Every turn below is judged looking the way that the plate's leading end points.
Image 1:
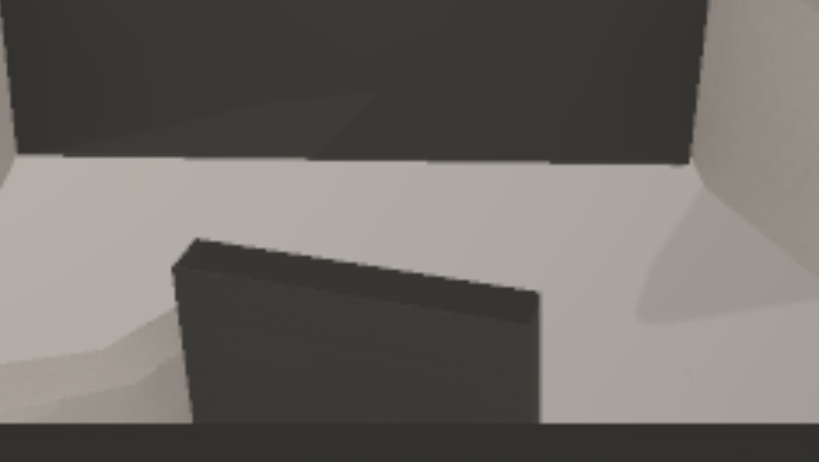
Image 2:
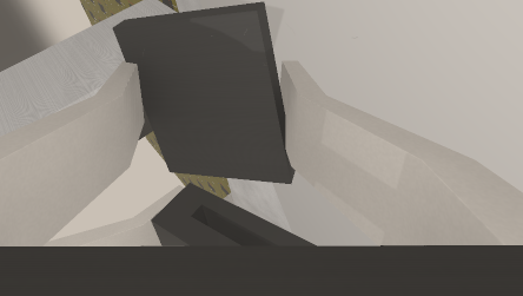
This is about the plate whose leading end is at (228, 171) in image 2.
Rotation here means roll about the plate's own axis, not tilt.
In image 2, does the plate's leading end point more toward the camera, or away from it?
away
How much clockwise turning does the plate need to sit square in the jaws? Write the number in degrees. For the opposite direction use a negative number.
-23
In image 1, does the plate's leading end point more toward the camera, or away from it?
toward
